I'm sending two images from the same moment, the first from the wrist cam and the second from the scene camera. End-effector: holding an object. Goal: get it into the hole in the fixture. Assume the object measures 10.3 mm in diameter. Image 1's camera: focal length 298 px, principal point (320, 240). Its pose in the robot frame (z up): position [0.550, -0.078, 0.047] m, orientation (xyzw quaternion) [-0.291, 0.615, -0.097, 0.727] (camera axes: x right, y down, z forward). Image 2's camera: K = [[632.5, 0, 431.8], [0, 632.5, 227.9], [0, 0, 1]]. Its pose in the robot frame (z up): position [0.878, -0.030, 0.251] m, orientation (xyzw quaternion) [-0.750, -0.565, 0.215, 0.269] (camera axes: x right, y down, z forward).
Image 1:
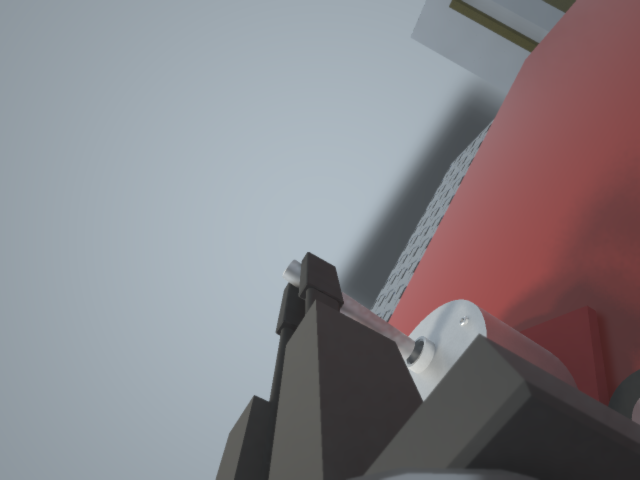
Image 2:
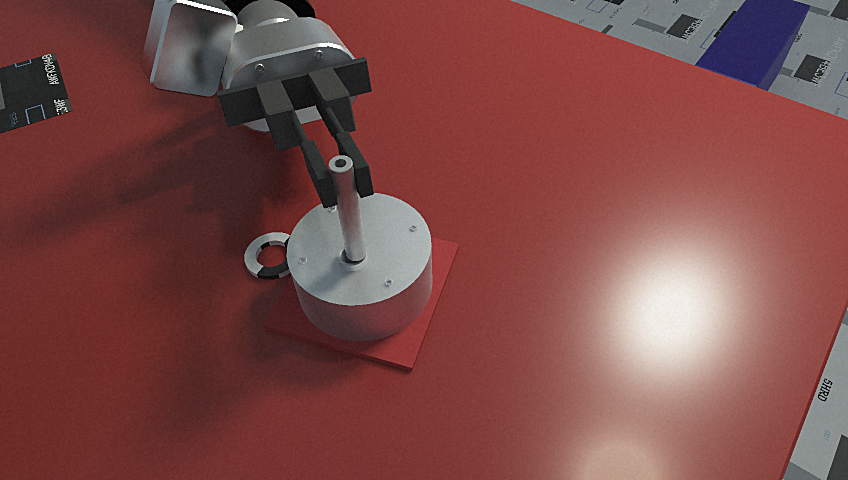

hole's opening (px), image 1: (415, 351)
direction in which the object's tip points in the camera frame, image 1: [0.83, 0.55, -0.11]
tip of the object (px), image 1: (408, 350)
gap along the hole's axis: 2 mm
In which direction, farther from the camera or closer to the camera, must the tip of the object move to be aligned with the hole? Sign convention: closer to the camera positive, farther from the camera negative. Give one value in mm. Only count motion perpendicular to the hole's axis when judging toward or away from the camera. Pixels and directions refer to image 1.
+2
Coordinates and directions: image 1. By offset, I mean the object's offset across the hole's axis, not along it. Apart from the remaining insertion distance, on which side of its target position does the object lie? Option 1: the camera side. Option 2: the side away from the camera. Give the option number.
2
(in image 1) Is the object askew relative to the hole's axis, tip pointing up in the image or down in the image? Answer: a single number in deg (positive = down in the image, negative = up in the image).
+1
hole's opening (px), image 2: (351, 253)
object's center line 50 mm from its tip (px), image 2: (344, 187)
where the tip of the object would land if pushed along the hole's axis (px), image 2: (356, 255)
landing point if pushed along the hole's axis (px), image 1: (411, 352)
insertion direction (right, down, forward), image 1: [0.84, 0.54, -0.08]
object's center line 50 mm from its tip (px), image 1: (315, 286)
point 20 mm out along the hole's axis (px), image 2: (347, 228)
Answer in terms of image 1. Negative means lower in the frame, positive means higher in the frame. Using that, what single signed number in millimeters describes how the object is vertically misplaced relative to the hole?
-1 mm
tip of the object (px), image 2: (356, 252)
